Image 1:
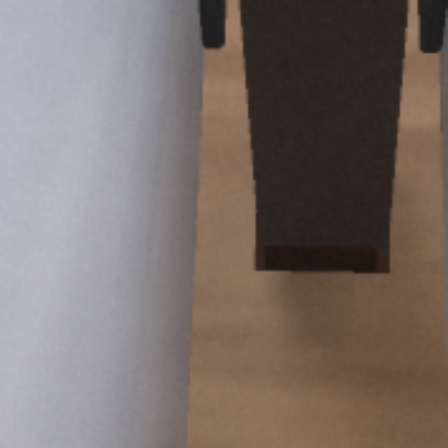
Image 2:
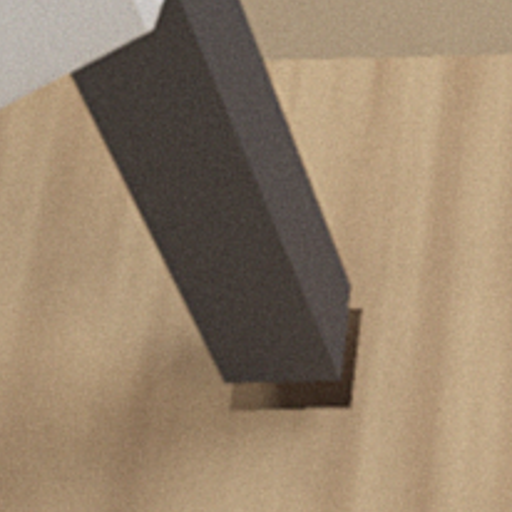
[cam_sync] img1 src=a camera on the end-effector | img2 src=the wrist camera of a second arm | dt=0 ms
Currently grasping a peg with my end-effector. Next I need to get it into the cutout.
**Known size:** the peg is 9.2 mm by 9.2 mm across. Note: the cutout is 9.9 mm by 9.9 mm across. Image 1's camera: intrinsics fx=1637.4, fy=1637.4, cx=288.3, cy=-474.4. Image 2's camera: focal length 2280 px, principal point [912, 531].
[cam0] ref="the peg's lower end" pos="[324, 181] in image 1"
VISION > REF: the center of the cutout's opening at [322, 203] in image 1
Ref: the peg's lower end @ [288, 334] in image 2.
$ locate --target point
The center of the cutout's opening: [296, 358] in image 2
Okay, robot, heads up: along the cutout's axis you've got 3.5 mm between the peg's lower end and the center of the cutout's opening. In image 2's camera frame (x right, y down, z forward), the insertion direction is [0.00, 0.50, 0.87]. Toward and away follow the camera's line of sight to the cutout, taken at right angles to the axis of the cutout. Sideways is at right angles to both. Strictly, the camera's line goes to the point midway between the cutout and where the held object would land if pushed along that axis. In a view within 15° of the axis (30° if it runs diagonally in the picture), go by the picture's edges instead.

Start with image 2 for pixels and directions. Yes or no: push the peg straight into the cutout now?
Yes. It's lined up and straight, so push it straight in.
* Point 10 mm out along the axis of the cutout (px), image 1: [324, 148]
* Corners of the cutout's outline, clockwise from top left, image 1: [258, 136], [387, 139], [390, 273], [254, 270]
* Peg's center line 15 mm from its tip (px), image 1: [324, 95]
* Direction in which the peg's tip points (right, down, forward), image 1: [0.02, 0.67, 0.74]
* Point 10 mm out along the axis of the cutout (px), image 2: [265, 285]
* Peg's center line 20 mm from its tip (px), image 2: [217, 173]
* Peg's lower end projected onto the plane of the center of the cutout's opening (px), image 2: [299, 359]
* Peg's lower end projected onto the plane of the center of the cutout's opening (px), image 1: [323, 200]
